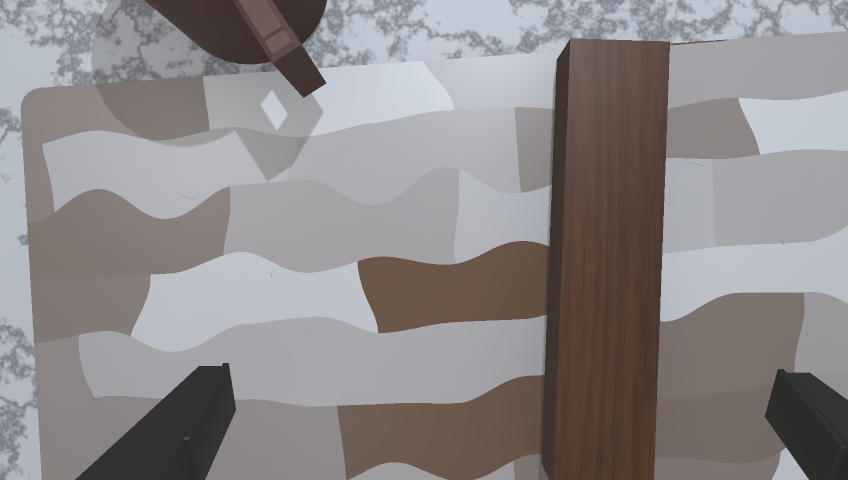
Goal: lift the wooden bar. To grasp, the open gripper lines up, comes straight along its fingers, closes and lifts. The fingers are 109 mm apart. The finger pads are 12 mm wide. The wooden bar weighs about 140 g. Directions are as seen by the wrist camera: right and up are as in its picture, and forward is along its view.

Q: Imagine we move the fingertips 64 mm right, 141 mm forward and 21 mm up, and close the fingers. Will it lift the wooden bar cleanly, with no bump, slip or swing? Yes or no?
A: Yes

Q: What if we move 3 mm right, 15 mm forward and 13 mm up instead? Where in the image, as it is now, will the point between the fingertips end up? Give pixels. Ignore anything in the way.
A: (504, 318)

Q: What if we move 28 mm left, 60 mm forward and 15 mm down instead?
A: (381, 393)

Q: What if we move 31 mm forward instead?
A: (483, 360)

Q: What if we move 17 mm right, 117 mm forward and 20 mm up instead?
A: (507, 267)
